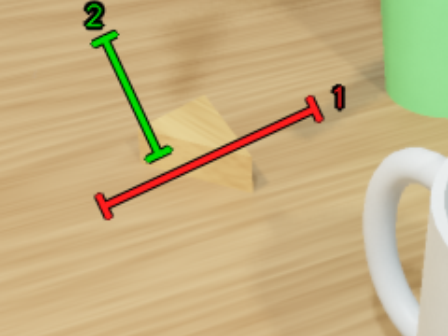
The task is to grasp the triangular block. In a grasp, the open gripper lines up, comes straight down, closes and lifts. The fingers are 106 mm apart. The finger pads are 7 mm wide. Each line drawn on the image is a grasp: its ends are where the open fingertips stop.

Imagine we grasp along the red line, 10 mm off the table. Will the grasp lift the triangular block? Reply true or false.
true
